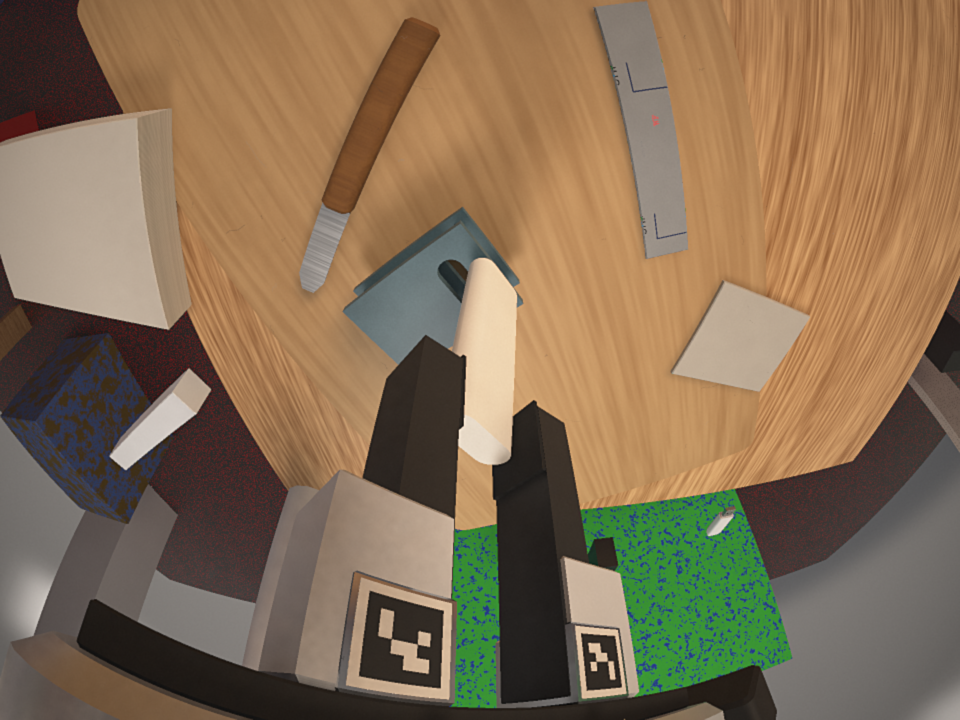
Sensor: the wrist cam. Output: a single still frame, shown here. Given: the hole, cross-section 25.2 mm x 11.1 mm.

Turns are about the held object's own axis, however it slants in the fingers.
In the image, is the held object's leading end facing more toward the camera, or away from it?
away
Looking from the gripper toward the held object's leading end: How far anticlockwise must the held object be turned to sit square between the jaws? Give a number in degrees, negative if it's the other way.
15
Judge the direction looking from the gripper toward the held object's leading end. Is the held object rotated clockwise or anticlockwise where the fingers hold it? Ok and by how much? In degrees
15 deg clockwise
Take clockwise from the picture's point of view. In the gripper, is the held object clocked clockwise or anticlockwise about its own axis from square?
clockwise
